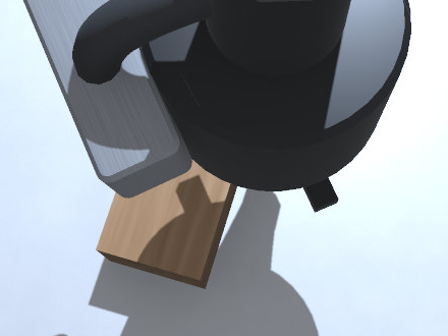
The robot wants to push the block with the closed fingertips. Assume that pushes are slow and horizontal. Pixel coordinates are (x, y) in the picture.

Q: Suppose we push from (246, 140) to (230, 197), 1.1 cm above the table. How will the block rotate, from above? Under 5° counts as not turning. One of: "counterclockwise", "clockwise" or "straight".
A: clockwise
